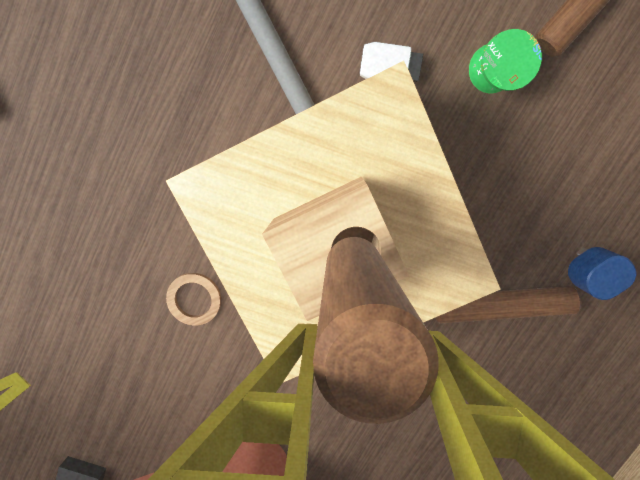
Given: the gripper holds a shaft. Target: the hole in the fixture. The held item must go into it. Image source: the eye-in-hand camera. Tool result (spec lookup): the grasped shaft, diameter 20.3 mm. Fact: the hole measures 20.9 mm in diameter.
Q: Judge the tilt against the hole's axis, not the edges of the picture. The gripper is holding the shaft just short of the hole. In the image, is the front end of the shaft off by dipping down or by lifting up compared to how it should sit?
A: down

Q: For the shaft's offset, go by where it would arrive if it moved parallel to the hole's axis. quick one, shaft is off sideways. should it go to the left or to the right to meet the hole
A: to the right
